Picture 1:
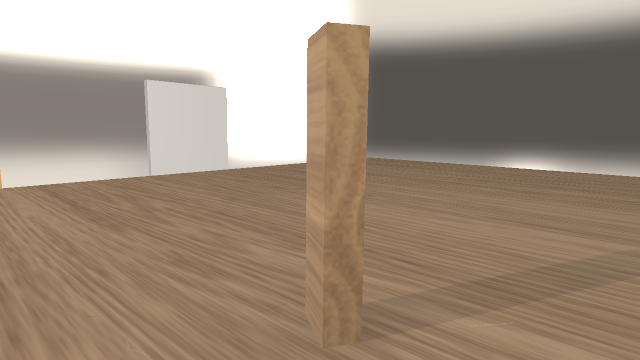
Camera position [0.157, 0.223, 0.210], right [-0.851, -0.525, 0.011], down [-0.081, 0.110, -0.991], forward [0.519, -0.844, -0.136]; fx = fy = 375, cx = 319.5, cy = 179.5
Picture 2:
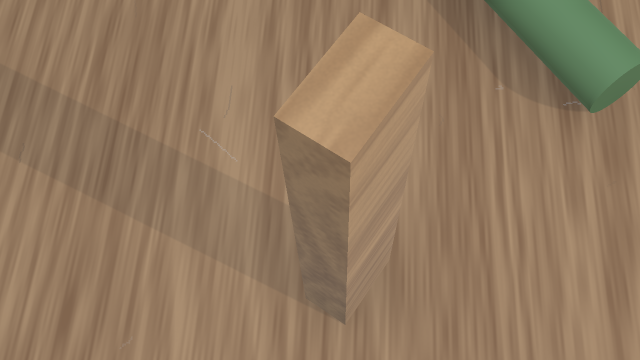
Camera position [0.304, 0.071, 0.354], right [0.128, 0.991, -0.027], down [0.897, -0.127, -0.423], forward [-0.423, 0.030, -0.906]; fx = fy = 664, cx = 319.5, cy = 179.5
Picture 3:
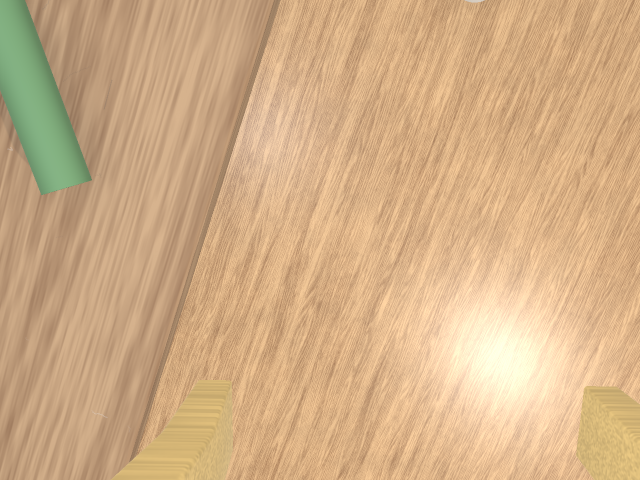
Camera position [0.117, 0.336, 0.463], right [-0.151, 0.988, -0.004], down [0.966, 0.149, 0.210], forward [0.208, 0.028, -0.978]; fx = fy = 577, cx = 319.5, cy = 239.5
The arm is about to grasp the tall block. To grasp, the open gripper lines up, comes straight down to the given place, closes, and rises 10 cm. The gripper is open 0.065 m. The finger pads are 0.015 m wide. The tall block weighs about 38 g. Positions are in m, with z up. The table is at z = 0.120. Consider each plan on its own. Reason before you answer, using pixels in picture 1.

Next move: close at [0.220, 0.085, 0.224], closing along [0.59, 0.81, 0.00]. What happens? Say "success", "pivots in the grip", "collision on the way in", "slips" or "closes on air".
Open fingertips: [287, 88] and [433, 96]
Their height above the table: 0.104 m
Way in: clear.
The fingers overlap it by 0.025 m from their tips.
Width at the pads: 0.019 m
Once gripped, the pads press on it head-on.
Weight: about 38 g
Center of mass: [333, 188], 0.012 m horizontally from the middle of where it's gripped
The pads can hold that.
Answer: success

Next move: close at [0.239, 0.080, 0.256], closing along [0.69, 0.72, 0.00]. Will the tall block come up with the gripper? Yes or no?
Open fingertips: [254, 11] and [403, 24]
Their height above the table: 0.136 m
Way in: clear.
Between the pads: nothing. They close 0.007 m short of it.
Answer: No

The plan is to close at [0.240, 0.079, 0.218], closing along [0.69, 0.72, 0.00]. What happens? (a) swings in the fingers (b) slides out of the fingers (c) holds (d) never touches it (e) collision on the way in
Open fingertips: [256, 106] and [399, 110]
Their height above the table: 0.098 m
Way in: clear.
The fingers overlap it by 0.030 m from their tips.
Width at the pads: 0.017 m
Once gripped, the pads press on it head-on.
Weight: about 38 g
Center of mass: [333, 188], 0.007 m horizontally from the middle of where it's gripped
The pads can hold that.
Answer: c

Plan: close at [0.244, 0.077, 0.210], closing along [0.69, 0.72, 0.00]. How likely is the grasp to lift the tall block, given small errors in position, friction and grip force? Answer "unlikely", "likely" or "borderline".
Open fingertips: [253, 128] and [392, 129]
Their height above the table: 0.090 m
Way in: clear.
The fingers overlap it by 0.039 m from their tips.
Width at the pads: 0.017 m
Once gripped, the pads press on it head-on.
Weight: about 38 g
Center of mass: [333, 188], 0.011 m horizontally from the middle of where it's gripped
The pads can hold that.
Answer: likely

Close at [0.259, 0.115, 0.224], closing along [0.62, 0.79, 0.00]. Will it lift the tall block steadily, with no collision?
Open fingertips: [147, 86] and [321, 94]
Their height above the table: 0.104 m
Way in: a finger hits the tall block at [343, 29].
Answer: No
